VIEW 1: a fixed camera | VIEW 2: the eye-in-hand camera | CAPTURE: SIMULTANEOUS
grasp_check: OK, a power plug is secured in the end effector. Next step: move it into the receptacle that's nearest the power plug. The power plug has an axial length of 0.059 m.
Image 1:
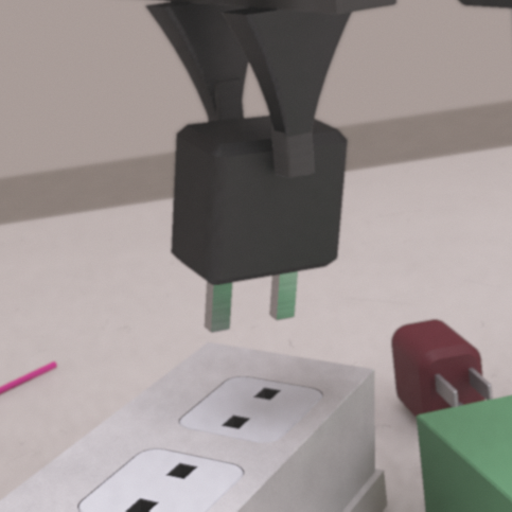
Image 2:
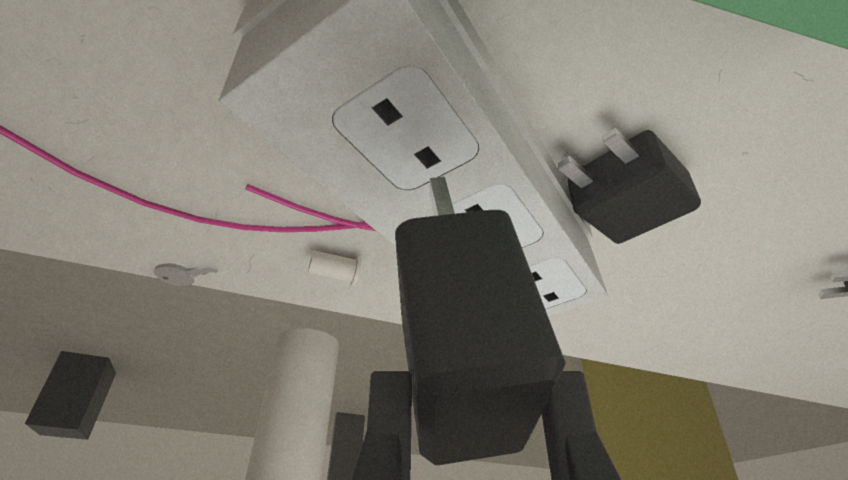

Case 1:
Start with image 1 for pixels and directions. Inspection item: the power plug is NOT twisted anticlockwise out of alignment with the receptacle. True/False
True

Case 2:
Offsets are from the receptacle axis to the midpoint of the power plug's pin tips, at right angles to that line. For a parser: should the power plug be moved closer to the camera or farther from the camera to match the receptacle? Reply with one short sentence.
It should be moved farther from the camera.

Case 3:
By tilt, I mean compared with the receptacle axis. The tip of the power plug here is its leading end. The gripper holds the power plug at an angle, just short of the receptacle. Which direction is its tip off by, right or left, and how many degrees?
Left, 5 degrees

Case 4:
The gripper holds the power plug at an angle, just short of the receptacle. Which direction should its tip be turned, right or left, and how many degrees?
Right, 5 degrees

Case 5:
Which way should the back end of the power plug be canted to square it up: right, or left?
It should be canted left.

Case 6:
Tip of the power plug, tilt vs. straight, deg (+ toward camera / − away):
-3°

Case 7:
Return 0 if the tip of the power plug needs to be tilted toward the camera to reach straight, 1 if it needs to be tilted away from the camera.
0
